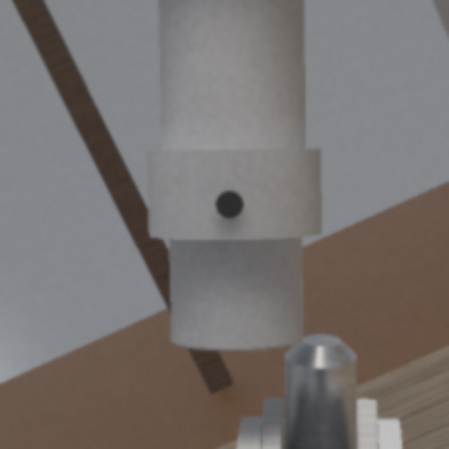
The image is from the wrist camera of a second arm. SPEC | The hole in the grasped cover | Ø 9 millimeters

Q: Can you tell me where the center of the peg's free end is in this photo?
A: (321,340)

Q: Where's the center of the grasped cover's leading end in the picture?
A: (237,341)

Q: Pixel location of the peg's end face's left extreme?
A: (301,340)

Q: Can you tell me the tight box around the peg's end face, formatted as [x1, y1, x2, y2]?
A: [301, 334, 340, 346]

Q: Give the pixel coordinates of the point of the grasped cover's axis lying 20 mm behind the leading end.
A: (234,166)

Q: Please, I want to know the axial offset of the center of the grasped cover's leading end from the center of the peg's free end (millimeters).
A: 2.2

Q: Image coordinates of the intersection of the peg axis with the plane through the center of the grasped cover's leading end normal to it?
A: (321,323)

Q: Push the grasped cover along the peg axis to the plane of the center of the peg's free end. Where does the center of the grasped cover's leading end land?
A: (237,359)

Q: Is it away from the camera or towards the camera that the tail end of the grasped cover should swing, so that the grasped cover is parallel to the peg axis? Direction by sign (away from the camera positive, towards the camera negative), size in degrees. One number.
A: -10.3

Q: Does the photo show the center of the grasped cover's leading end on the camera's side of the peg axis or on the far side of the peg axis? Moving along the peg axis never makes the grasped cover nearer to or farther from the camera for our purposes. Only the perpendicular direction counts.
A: camera's side

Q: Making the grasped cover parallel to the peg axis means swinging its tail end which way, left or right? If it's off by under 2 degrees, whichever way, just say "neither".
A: neither

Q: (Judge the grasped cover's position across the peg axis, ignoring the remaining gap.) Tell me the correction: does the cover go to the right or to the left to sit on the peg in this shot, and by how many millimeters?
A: To the right, 9.8 millimeters

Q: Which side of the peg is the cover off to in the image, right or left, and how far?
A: Left, 9.8 mm
